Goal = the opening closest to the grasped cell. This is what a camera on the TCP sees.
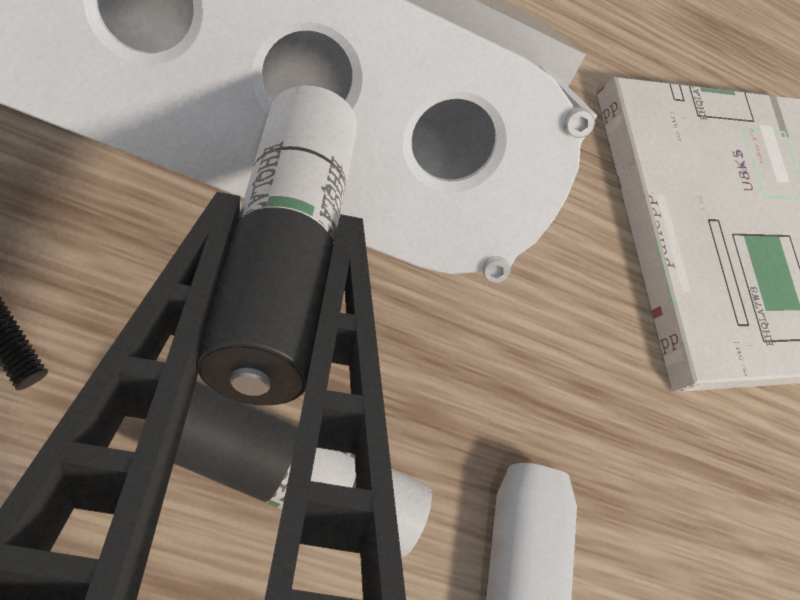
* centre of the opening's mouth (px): (307, 78)
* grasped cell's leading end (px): (313, 120)
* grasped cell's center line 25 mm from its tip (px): (286, 233)
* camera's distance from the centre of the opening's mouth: 15.1 cm
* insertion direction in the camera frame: [-0.10, -0.46, 0.88]
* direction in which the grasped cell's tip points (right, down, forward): [0.10, -0.77, 0.62]
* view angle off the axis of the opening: 14 deg
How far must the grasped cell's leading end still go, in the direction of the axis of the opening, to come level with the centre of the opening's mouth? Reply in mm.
Unclear from nearly end-on: about 0 to 16 mm. A side view would help.
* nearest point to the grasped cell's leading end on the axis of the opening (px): (307, 86)
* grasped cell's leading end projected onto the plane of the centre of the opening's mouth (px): (313, 110)
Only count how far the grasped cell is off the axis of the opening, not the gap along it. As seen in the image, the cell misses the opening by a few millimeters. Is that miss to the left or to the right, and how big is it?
To the right, 1 mm
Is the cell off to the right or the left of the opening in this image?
The right
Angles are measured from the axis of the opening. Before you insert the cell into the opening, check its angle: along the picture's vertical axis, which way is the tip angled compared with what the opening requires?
Up
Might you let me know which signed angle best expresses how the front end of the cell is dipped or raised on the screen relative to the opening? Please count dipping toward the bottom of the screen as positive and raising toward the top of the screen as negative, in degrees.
-23°
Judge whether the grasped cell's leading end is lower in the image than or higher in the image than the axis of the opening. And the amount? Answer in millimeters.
5 mm lower
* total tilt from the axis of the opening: 26 deg
